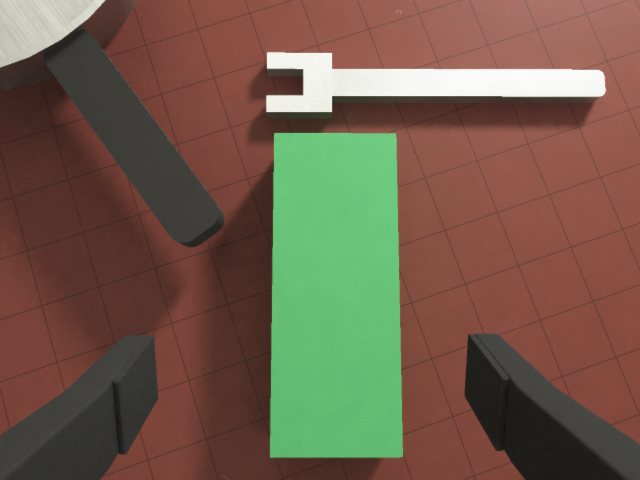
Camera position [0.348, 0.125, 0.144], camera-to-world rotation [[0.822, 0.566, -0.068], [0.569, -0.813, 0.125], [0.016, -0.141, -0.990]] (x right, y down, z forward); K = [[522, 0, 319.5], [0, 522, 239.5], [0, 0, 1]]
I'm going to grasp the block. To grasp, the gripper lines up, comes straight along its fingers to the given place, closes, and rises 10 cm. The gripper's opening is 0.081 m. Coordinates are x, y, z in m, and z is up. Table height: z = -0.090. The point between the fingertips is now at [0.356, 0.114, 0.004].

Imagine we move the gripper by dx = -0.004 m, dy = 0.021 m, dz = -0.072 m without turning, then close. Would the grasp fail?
No

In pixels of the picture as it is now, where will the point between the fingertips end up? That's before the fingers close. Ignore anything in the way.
[333, 299]

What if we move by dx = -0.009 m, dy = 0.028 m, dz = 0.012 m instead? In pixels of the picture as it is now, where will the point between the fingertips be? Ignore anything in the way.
[347, 255]

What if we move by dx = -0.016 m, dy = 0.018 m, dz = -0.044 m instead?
[302, 284]
